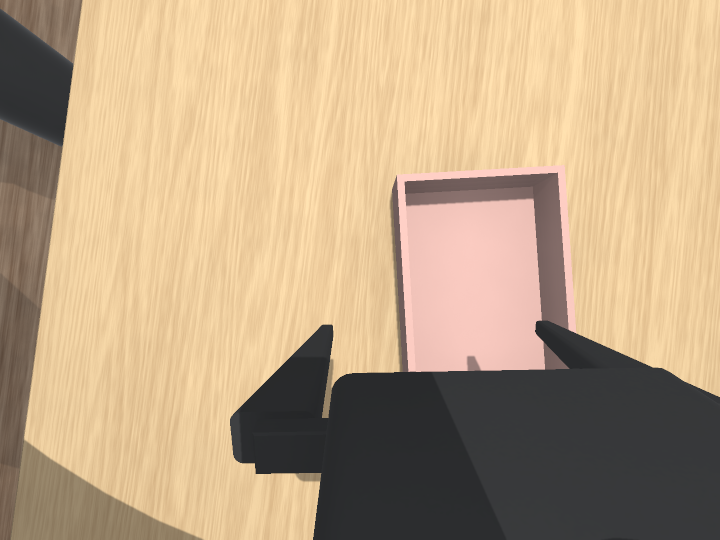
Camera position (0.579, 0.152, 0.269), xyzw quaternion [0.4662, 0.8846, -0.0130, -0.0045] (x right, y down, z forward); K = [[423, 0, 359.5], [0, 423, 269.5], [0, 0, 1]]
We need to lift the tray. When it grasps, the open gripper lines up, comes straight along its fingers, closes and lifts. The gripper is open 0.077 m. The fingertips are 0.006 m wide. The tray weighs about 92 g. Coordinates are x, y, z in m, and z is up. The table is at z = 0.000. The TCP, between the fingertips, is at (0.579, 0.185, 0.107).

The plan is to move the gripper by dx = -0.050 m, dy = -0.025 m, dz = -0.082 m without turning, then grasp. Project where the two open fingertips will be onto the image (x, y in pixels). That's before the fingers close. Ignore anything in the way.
(355, 219) and (488, 216)

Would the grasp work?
Yes.

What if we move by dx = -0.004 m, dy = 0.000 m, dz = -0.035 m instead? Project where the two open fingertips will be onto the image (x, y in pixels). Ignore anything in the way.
(342, 315) and (509, 312)

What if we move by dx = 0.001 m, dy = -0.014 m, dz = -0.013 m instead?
(304, 310) and (491, 306)

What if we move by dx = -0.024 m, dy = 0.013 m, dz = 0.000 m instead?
(396, 296) and (598, 293)

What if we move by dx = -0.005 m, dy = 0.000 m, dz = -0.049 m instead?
(345, 310) and (500, 308)
